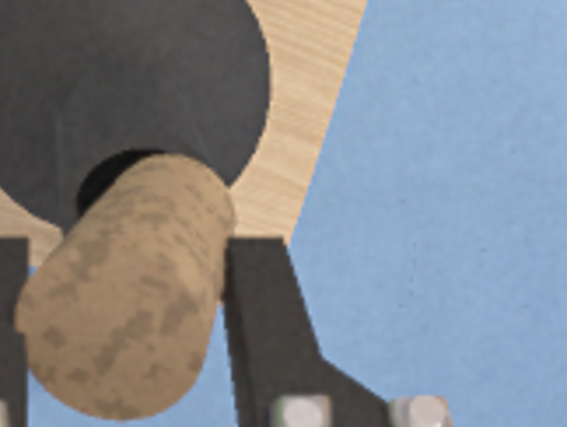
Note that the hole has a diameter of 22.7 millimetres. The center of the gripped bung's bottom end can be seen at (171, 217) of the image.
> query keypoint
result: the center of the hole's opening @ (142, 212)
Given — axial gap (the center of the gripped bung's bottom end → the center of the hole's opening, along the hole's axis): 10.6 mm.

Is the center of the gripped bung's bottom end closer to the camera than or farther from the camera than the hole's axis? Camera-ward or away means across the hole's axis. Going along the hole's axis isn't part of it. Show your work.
Leading end at (171, 217), hole at (142, 212)
Gap along the axis ≈ 10.6 mm
Pushed straight in, it lands at (164, 192)
Its miss has a component of 14.4 px closer to the camera
Scale that way ≈ 5.59 px/mm
Offset = 14.4 / 5.59 = 2.6 mm
So: Closer
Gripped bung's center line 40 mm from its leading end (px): (112, 329)
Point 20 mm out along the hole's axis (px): (152, 264)
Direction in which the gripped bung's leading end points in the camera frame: [0.28, -0.31, 0.91]
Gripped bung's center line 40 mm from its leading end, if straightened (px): (205, 344)
